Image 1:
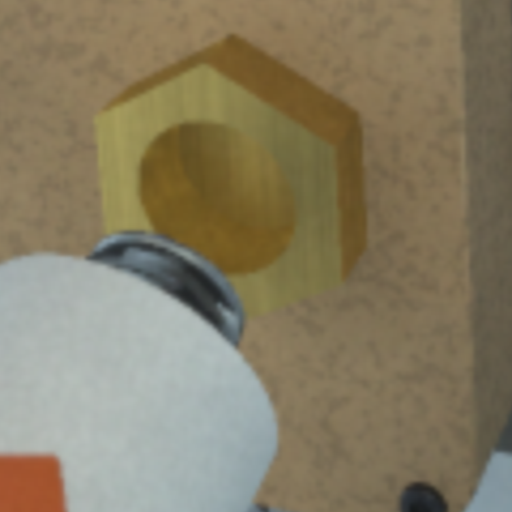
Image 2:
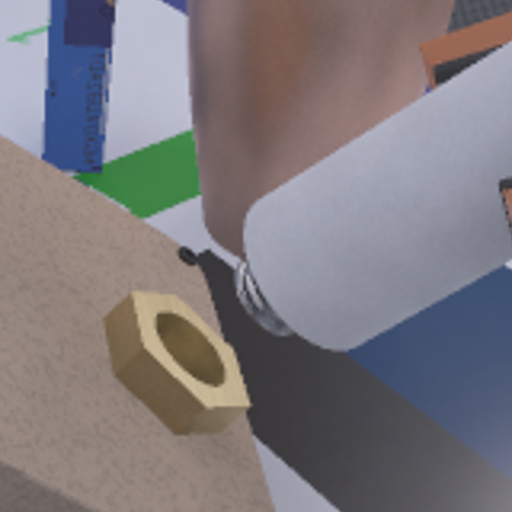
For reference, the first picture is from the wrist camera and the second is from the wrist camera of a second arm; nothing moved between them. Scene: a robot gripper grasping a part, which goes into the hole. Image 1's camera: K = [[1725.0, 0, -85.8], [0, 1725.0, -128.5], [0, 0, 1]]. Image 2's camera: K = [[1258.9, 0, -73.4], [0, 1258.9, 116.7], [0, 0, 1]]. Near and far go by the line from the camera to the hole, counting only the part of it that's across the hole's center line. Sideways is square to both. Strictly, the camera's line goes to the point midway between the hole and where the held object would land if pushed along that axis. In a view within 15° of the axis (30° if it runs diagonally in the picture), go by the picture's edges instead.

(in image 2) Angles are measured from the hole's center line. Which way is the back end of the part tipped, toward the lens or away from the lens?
Toward the lens
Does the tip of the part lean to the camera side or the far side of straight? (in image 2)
It leans to the far side, by 17°.
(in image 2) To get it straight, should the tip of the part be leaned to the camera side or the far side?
Lean it 17° to the camera side.
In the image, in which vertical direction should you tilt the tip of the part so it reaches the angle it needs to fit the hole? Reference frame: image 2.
Down
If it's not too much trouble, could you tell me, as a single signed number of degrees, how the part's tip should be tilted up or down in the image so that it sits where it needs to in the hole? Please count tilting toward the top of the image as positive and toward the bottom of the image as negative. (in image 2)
-9°
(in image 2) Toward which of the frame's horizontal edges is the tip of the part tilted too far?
Toward the top edge
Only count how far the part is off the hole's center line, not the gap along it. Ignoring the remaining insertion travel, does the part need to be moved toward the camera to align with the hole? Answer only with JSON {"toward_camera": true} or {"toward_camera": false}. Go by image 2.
{"toward_camera": true}
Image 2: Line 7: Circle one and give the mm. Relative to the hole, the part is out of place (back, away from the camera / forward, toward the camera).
Back, away from the camera, 1.0 mm
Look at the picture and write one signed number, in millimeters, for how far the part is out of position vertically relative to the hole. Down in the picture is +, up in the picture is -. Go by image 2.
+2.1 mm
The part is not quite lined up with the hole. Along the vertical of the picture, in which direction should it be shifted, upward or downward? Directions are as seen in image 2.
Upward
